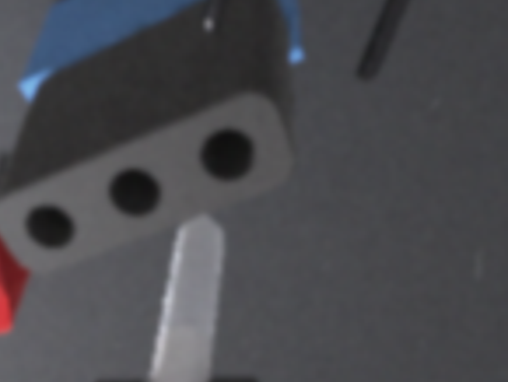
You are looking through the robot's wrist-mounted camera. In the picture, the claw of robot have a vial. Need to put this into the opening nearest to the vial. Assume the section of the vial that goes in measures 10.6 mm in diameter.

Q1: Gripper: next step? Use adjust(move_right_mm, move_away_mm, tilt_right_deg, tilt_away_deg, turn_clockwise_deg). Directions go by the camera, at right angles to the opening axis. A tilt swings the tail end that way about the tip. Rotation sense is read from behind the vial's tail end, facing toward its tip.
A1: adjust(4.9, -6.9, 2, 4, 0)
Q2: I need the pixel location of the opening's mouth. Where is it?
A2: (227,155)
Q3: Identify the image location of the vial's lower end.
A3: (204,219)
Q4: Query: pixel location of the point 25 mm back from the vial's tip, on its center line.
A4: (195,275)
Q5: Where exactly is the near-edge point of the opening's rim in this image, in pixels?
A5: (229,128)
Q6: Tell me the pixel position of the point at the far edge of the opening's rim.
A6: (226,181)
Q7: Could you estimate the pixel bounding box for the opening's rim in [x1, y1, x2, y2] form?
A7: [200, 128, 256, 181]
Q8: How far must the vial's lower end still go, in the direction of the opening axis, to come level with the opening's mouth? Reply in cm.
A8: 1.76 cm
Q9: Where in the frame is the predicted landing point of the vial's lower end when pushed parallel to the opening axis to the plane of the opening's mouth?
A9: (207,180)
